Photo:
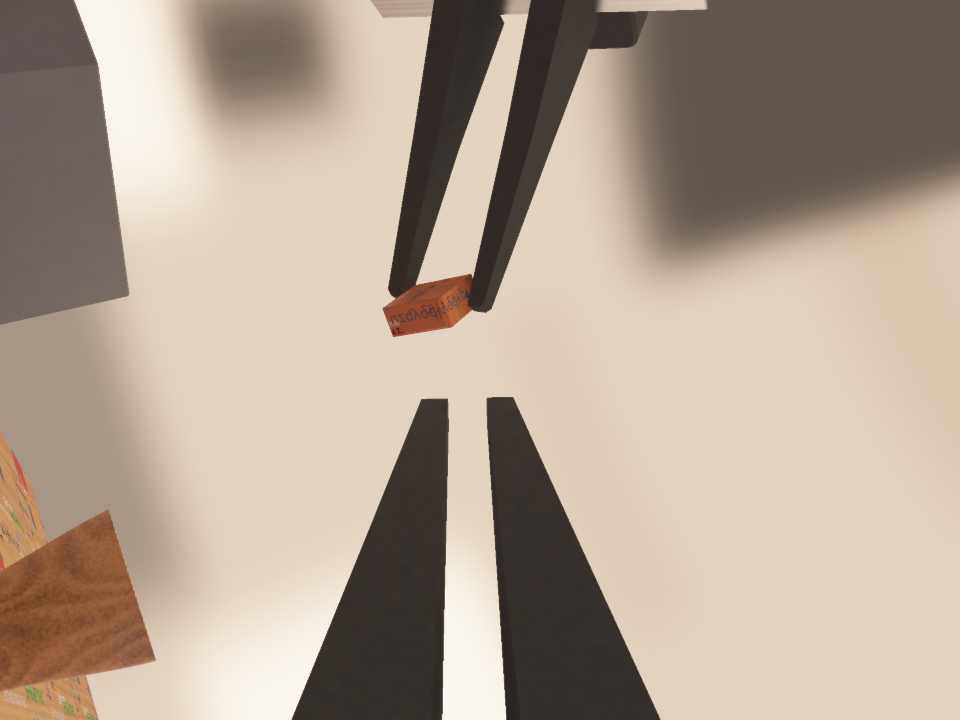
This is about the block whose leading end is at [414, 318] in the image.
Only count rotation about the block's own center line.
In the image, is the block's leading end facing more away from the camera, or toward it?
toward
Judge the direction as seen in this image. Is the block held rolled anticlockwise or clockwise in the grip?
anticlockwise
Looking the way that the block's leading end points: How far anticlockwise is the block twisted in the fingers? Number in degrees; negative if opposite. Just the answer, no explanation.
-16.9
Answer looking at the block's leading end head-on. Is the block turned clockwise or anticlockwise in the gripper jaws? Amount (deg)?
16.9 degrees anticlockwise
